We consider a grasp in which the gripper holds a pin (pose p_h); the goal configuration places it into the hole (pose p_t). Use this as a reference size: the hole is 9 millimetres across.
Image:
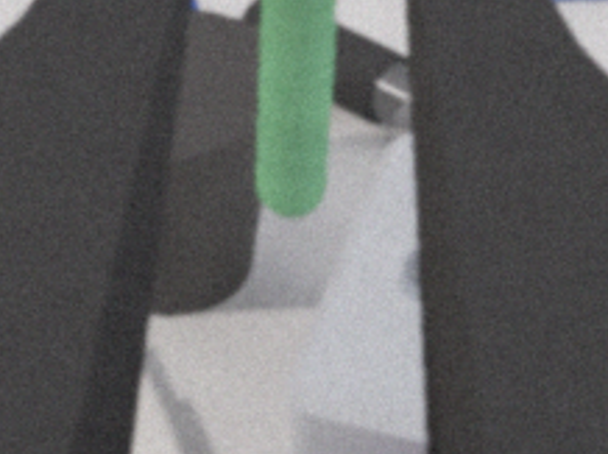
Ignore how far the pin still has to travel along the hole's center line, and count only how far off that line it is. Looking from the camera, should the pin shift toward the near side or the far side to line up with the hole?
Far side

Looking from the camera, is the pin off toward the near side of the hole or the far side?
Near side

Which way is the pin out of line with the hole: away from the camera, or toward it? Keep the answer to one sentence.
It is out of line toward the camera.

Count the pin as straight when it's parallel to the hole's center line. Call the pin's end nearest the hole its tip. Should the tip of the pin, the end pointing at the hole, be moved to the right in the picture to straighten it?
Yes

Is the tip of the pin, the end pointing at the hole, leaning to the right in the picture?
No

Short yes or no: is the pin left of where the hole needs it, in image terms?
Yes

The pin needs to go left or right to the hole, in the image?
Right

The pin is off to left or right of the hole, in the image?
Left
